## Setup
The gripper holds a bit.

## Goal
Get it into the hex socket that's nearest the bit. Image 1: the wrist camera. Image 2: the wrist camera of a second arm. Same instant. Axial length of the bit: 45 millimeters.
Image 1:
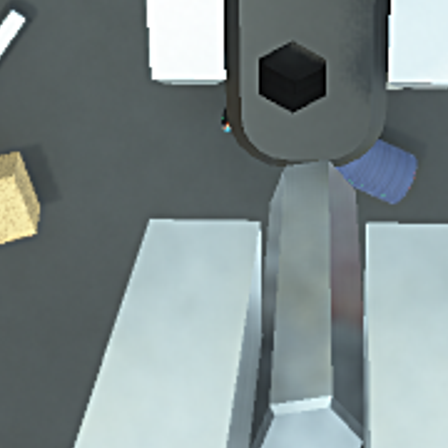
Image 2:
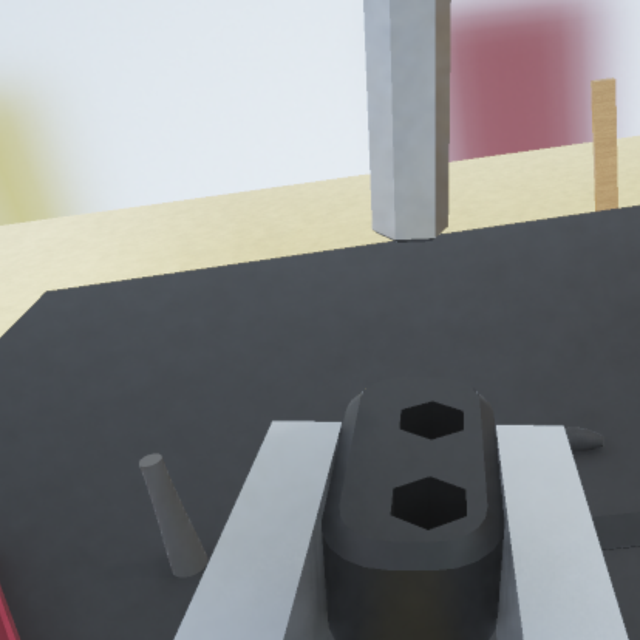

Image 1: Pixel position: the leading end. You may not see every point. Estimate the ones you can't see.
(312, 194)
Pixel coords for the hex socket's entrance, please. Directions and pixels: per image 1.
(292, 77)
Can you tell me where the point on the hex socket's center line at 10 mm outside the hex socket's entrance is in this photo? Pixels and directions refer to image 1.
(289, 106)
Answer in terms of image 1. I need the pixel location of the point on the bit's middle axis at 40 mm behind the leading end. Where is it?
(310, 409)
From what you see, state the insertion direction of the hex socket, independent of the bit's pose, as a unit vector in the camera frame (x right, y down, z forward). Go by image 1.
[-0.04, -0.40, 0.92]
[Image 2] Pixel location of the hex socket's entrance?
(431, 419)
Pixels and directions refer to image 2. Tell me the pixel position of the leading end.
(410, 232)
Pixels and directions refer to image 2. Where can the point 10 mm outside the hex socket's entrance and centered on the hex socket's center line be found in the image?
(433, 351)
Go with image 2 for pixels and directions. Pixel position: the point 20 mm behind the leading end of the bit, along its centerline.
(408, 56)
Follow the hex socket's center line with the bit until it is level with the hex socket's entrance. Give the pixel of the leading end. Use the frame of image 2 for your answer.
(410, 400)
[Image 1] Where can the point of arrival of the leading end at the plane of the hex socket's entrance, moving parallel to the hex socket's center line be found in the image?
(316, 113)
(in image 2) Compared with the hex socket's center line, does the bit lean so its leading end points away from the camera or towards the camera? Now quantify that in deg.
Away, 1°
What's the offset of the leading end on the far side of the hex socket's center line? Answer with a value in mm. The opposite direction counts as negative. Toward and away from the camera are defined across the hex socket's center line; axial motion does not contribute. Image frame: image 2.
4.8
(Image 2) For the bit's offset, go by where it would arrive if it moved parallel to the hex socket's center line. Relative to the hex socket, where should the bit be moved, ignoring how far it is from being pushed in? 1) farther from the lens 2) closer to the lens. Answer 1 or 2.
2
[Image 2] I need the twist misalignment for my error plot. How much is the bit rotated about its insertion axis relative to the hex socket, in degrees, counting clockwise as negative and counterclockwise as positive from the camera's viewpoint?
-20°
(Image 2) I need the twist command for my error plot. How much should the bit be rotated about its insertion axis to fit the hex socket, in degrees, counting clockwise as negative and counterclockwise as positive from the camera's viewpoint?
20°
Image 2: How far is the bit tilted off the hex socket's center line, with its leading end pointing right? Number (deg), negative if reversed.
1
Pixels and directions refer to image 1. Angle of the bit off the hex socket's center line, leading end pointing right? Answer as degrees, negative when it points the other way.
-1
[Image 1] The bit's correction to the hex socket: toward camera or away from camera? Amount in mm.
Toward camera, 4.6 mm.
